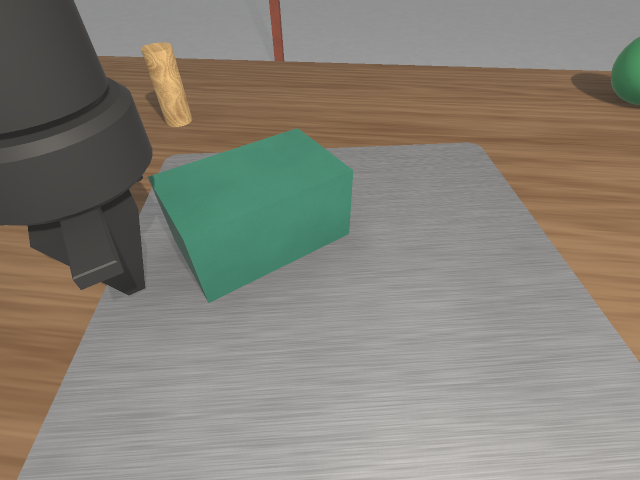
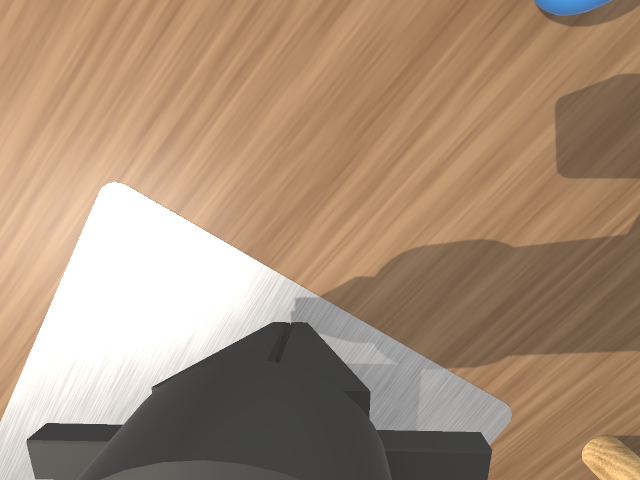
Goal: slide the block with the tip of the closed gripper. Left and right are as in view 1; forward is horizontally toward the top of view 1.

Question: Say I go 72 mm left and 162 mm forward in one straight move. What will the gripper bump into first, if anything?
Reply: Nothing
